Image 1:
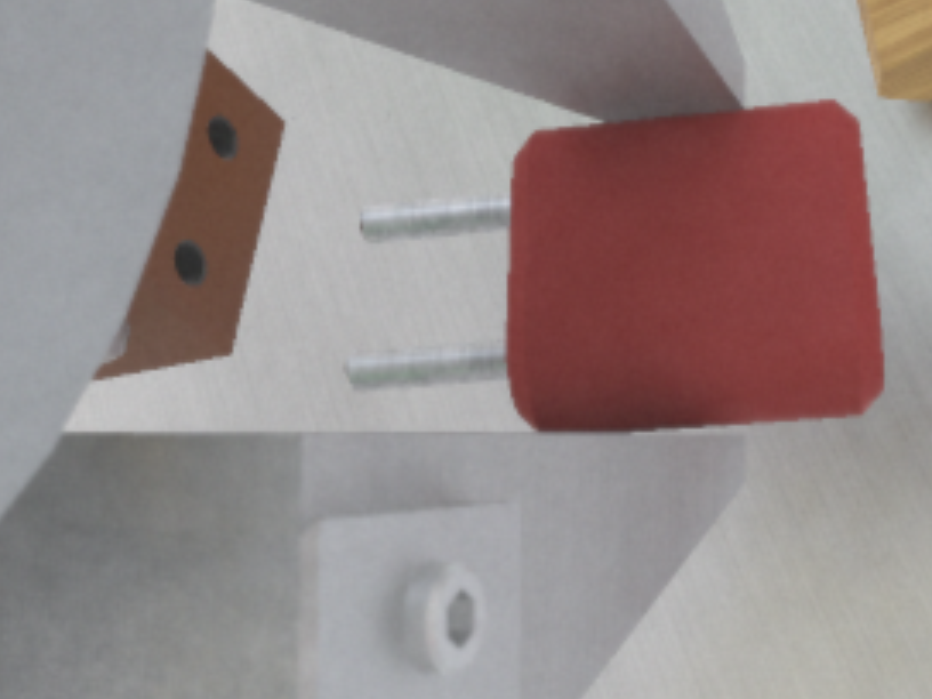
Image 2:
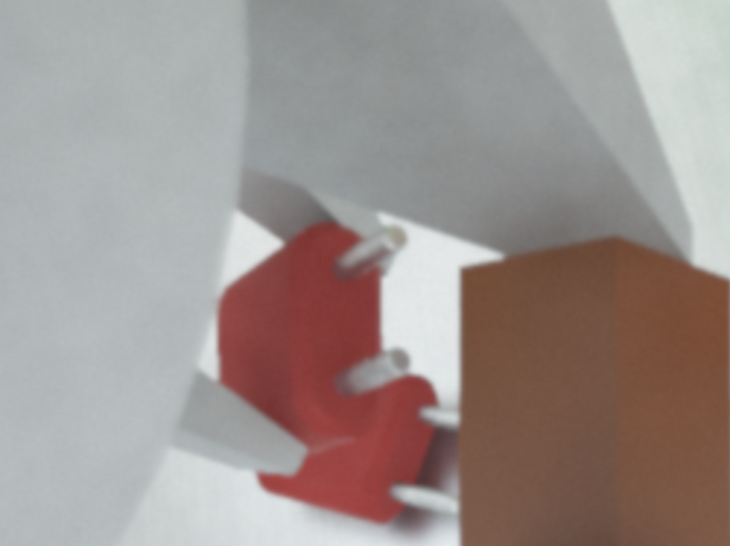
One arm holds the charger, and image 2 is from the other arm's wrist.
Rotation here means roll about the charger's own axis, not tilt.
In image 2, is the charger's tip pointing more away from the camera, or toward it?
Toward
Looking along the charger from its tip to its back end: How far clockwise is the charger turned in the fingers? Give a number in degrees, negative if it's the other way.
-25
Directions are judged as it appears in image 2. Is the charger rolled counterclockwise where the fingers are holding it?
Yes
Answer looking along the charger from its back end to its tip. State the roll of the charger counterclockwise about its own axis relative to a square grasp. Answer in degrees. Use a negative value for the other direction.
-25
